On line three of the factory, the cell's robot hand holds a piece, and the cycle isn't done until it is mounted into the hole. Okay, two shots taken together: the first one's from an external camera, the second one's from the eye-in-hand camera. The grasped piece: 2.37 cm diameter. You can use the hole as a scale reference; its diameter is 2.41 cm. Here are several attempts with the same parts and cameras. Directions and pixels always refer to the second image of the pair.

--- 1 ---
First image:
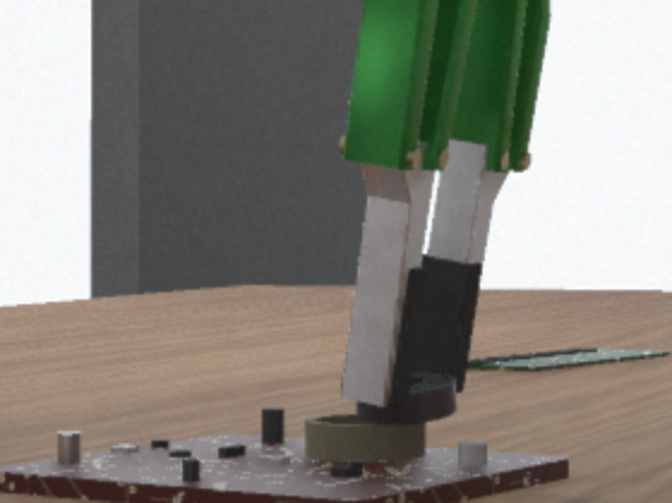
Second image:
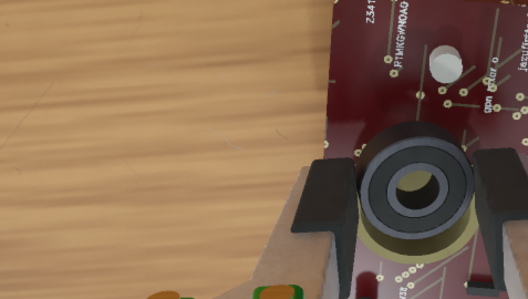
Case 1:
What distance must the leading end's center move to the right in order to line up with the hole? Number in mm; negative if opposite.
+0.5
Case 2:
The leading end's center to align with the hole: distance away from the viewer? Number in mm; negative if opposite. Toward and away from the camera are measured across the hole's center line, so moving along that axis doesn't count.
+10.7
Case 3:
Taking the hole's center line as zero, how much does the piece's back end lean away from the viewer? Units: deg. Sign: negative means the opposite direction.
-0.3
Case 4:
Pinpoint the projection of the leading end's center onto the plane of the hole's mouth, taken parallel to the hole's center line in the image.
(410, 167)

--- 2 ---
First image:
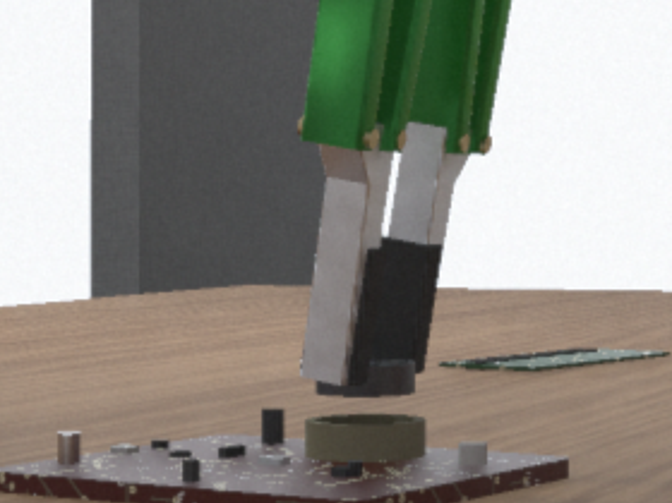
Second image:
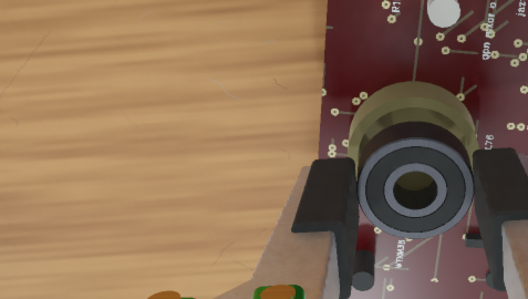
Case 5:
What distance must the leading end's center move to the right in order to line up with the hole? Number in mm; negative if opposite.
0.0
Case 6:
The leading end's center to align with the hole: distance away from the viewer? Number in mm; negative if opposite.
+0.1
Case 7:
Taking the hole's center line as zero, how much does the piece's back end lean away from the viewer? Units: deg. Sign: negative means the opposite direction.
-0.1
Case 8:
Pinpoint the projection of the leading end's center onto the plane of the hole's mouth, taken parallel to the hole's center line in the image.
(413, 157)

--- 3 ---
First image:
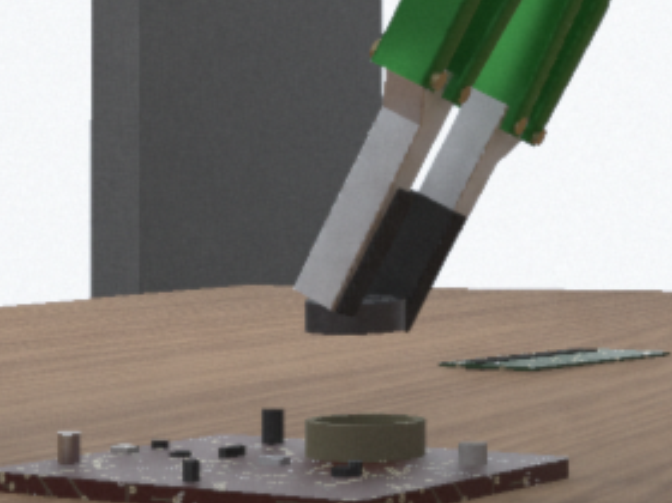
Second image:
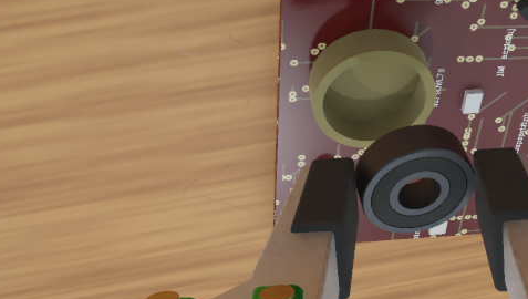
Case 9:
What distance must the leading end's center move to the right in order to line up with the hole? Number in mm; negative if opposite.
-3.4
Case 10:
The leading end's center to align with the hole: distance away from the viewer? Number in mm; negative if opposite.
-1.6
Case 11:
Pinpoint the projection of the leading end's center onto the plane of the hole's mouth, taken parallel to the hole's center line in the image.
(390, 102)

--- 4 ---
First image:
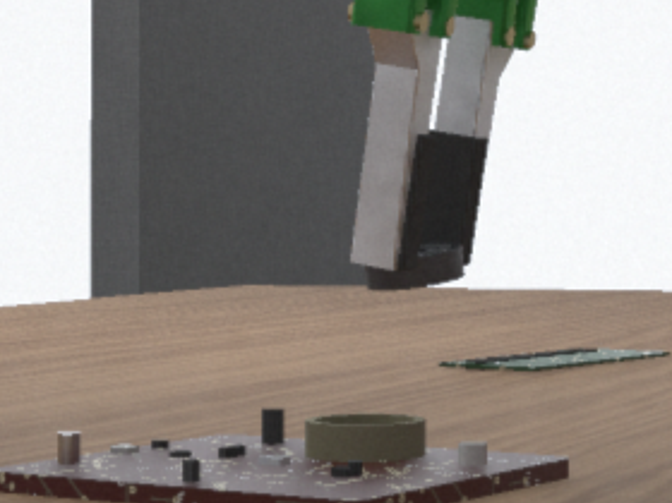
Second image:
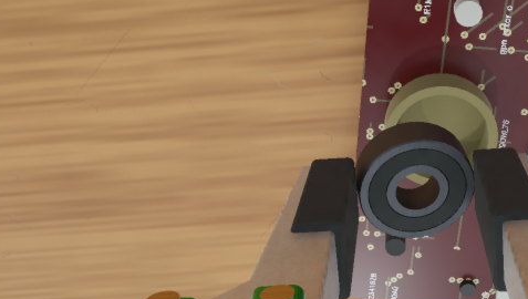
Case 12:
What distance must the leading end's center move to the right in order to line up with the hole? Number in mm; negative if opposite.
+7.6
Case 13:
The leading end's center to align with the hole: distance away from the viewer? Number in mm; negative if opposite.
+10.2
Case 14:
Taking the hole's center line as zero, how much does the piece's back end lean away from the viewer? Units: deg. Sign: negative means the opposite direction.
+4.6
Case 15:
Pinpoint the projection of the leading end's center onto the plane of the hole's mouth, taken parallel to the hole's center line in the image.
(407, 105)
